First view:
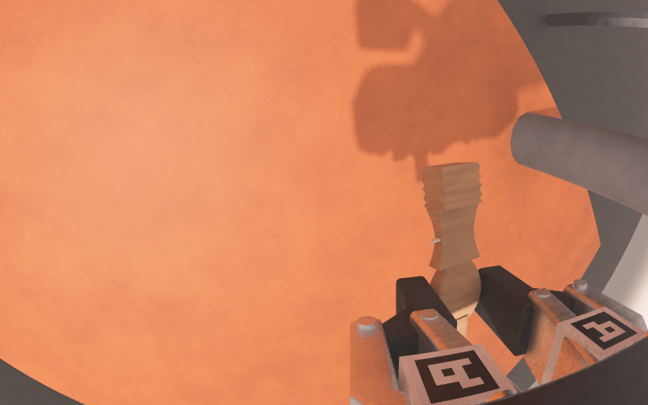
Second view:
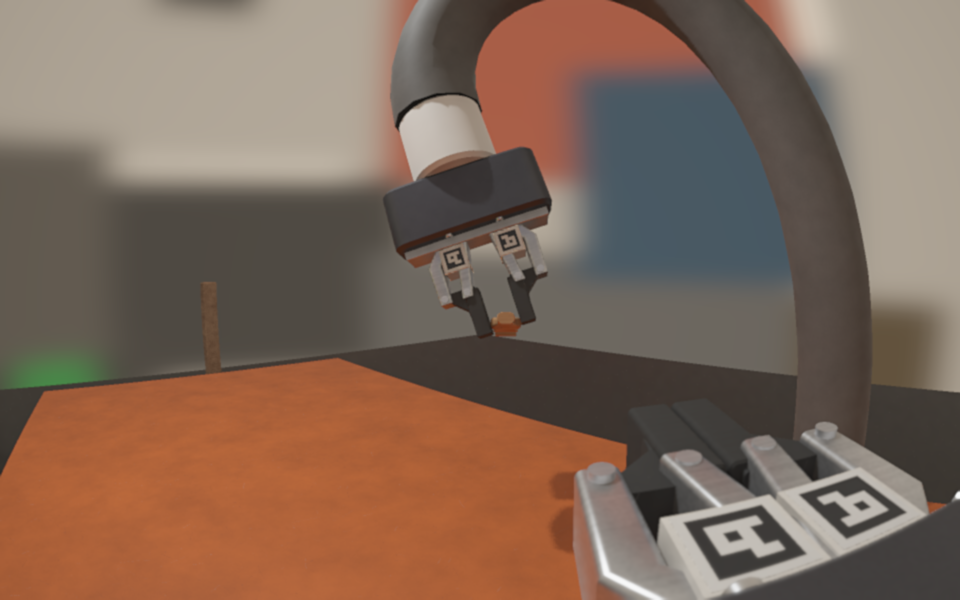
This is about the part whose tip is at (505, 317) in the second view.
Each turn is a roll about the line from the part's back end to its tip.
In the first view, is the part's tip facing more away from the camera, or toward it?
Away
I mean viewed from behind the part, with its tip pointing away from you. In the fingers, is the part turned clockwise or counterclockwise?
Counterclockwise
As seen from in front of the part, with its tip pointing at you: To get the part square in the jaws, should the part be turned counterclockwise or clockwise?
Counterclockwise
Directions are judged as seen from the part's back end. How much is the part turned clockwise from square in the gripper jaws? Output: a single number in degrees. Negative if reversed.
-18
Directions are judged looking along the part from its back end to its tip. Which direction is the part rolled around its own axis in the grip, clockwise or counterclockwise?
Counterclockwise
